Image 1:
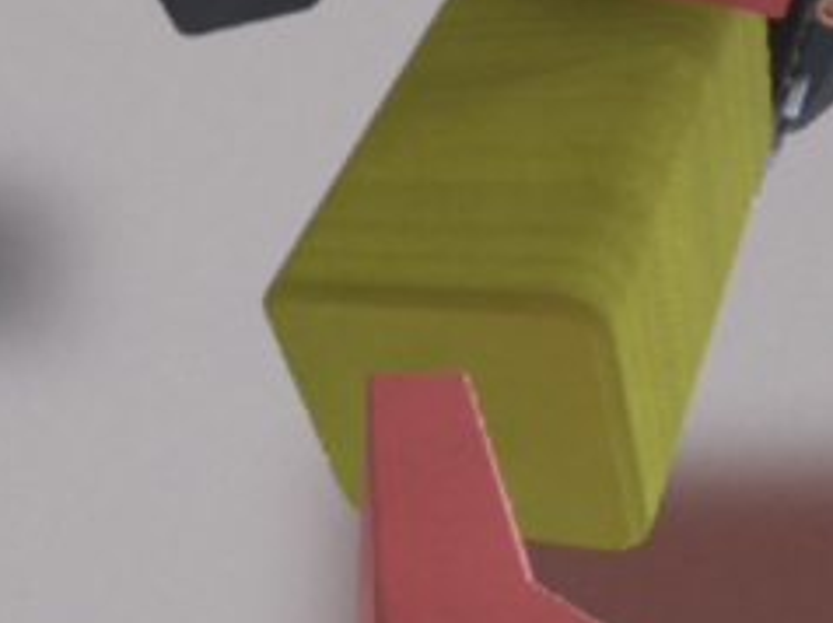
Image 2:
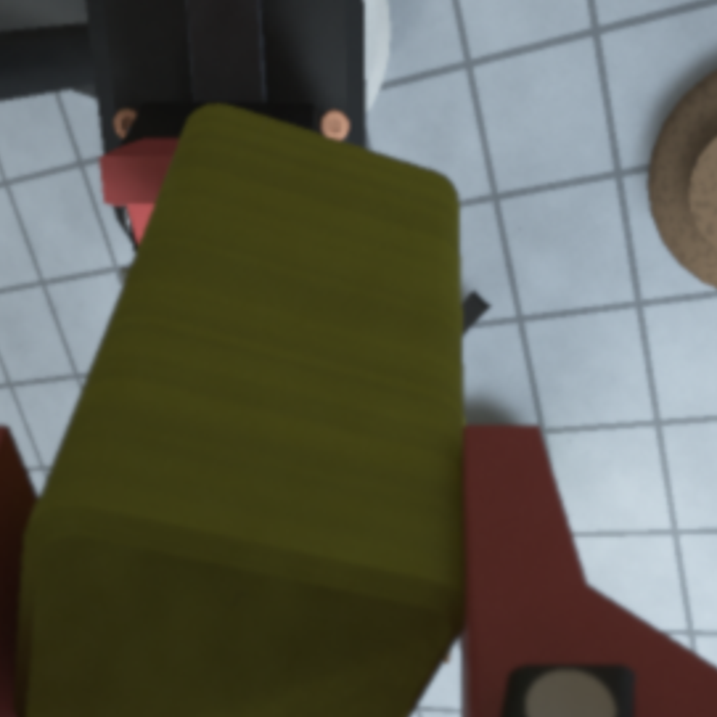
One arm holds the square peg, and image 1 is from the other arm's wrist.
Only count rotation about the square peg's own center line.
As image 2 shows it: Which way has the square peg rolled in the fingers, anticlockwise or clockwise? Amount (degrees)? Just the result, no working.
Clockwise, 19°
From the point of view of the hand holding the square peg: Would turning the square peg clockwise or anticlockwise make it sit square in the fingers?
Anticlockwise
